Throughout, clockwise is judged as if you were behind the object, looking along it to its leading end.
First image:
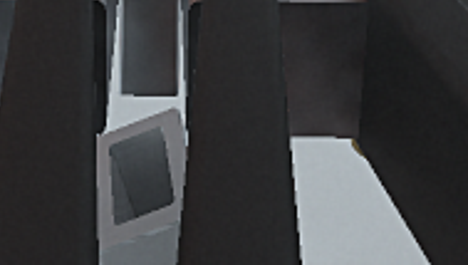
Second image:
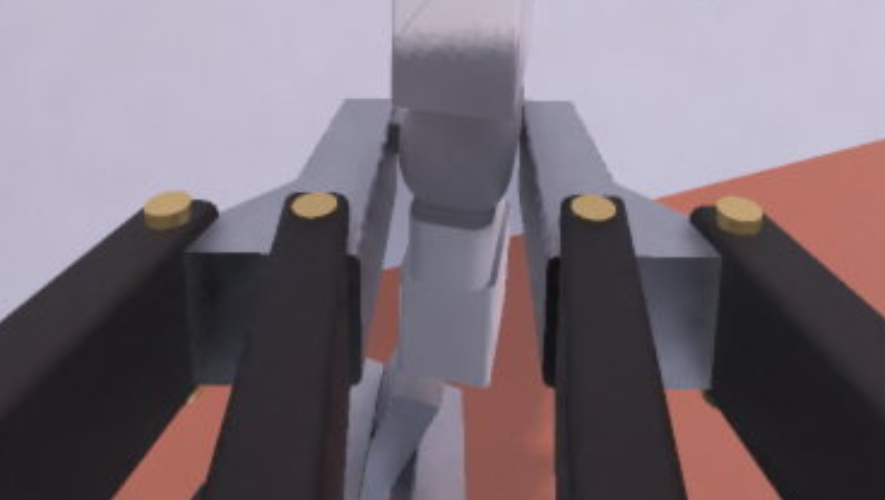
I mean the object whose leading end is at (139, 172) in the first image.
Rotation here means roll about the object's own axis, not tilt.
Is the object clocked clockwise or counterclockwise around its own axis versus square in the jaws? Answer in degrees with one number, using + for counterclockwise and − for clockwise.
-10
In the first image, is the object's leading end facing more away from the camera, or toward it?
toward
